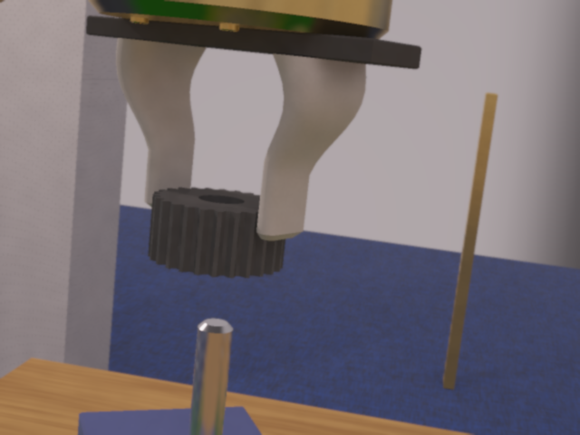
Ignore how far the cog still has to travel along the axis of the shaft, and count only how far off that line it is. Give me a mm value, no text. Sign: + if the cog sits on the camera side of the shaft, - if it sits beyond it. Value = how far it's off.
-1.5

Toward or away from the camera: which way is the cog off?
Away from the camera

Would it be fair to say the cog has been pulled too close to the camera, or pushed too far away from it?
pushed

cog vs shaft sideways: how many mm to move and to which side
1.8 mm, right
